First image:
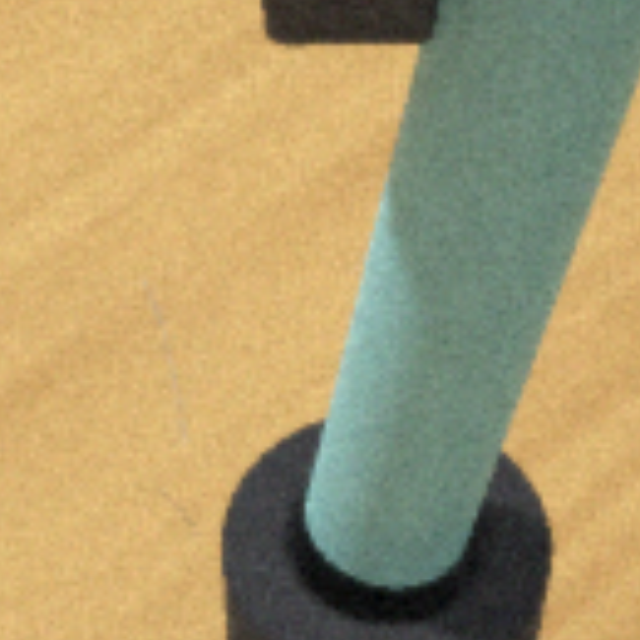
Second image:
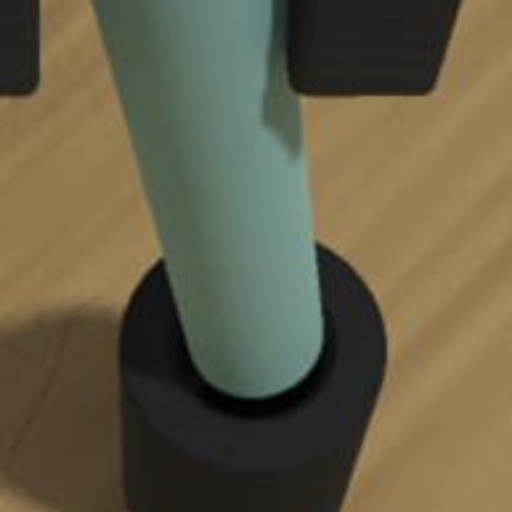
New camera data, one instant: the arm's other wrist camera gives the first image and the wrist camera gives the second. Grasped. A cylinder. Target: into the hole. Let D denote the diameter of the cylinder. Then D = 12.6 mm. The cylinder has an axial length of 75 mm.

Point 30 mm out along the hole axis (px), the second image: [275, 184]
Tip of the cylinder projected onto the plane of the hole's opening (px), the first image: [386, 536]
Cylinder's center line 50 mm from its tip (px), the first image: [542, 16]
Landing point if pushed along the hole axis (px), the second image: [253, 346]
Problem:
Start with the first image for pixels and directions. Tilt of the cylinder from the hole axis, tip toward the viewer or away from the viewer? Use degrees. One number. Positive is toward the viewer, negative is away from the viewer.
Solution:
0
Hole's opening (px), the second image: [252, 344]
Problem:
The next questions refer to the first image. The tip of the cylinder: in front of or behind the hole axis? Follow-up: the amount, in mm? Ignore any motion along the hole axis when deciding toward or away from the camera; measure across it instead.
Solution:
Behind, 0.2 mm
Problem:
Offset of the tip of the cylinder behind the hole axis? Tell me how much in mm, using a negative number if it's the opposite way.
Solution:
0.2
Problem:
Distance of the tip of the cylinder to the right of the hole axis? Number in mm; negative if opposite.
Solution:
-0.1
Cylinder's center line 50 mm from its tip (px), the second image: [196, 24]
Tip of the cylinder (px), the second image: [255, 335]
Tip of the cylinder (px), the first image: [387, 517]
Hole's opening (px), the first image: [387, 538]
